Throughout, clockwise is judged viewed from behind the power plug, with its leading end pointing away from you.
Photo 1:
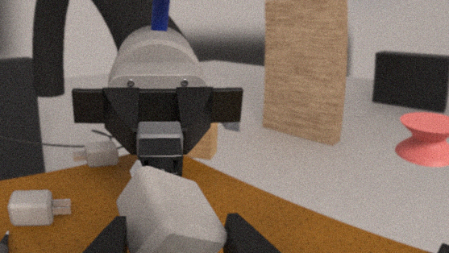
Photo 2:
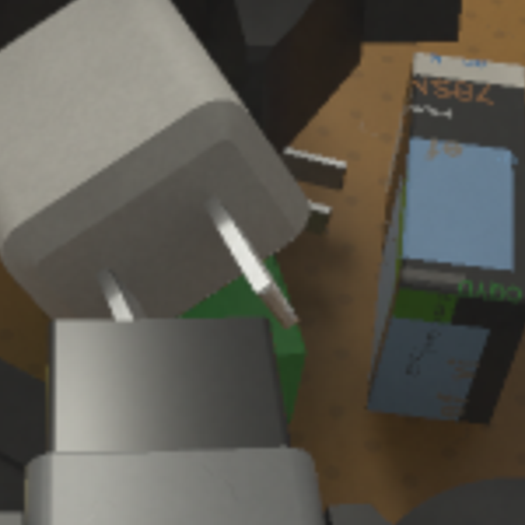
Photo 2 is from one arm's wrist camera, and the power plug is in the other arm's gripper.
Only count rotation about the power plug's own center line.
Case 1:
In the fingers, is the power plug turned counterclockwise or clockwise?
Clockwise
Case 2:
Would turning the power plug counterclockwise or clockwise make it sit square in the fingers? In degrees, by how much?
31.5 degrees counterclockwise
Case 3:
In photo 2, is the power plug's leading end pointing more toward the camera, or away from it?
Toward
